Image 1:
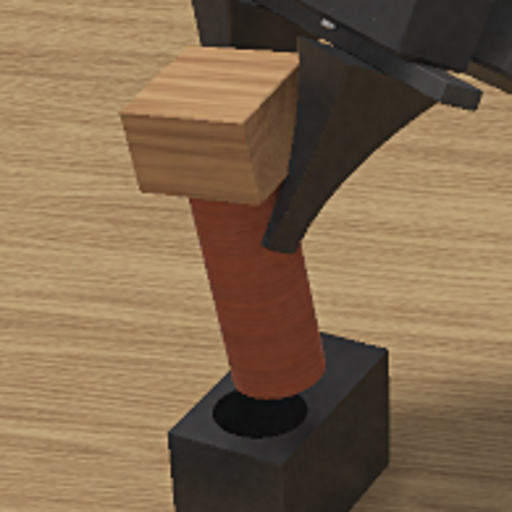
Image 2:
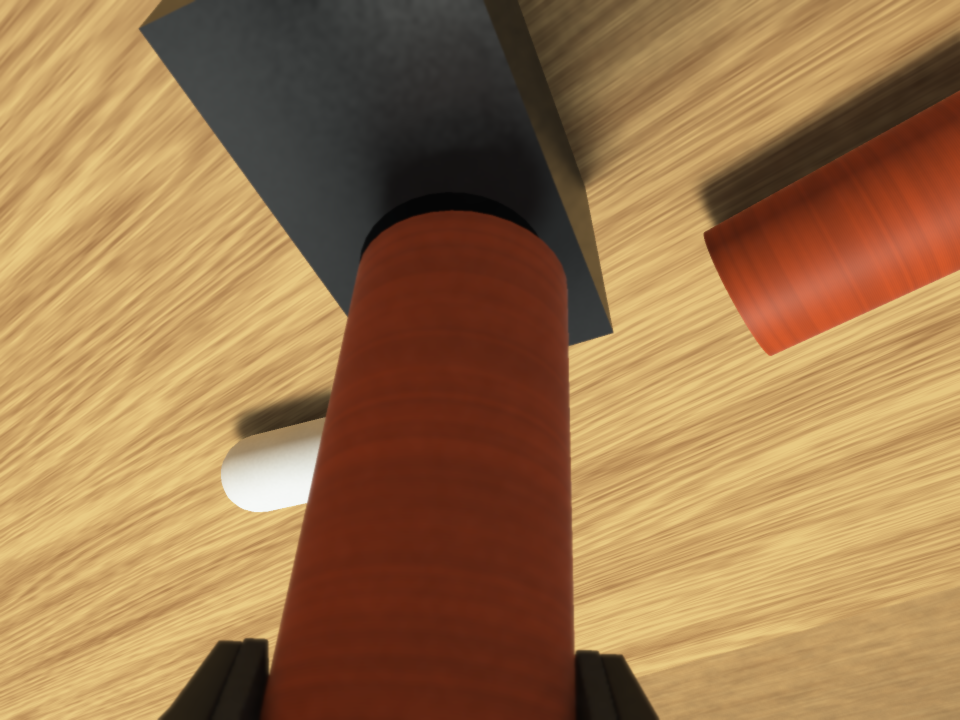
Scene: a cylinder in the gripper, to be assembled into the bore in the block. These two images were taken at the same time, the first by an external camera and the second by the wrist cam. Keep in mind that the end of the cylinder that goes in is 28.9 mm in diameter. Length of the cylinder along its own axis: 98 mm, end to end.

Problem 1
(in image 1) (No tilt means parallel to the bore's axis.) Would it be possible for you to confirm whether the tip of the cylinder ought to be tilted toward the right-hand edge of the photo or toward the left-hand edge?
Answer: It ought to be tilted toward the left-hand edge.

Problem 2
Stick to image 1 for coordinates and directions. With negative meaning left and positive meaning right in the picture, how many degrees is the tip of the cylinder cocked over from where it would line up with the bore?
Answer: 8°

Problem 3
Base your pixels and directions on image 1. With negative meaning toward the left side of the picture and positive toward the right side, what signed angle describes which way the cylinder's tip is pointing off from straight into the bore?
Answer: +8°

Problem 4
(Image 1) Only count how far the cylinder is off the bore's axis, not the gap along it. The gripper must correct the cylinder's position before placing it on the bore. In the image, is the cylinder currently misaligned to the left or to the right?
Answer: To the right

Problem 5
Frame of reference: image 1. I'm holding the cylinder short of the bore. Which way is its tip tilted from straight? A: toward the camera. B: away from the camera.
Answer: B

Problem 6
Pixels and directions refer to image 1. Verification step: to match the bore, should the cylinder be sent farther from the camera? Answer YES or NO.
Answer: NO
